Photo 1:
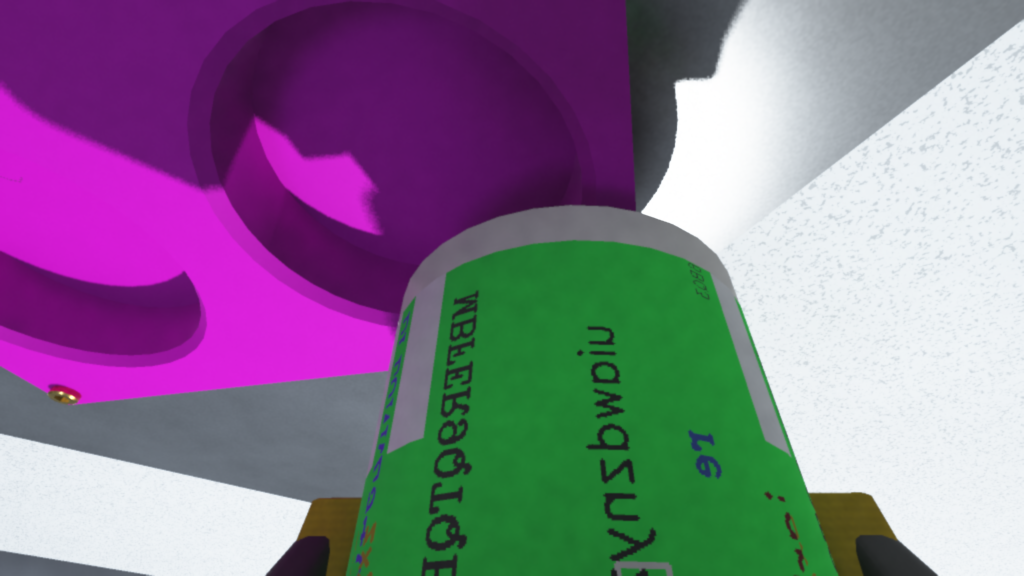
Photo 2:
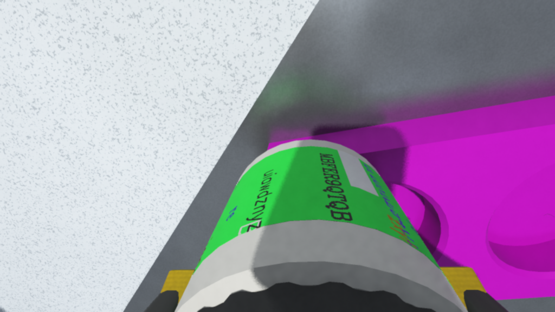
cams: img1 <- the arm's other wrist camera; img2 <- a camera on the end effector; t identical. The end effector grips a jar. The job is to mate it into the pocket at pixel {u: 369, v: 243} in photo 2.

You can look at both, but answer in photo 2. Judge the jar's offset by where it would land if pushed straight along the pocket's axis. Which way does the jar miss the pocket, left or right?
left
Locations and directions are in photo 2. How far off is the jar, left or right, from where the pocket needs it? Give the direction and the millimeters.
20.2 mm left
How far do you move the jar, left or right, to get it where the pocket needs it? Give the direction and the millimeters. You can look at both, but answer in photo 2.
20.2 mm right
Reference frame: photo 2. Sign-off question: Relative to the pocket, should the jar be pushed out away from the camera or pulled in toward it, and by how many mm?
Out away from the camera, 26.3 mm
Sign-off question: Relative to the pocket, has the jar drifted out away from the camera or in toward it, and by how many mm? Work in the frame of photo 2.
In toward the camera, 26.3 mm
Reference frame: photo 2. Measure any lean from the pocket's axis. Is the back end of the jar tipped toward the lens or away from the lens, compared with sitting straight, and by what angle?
Toward the lens, 4°
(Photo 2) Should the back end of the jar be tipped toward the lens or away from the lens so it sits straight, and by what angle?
Away from the lens, 4°
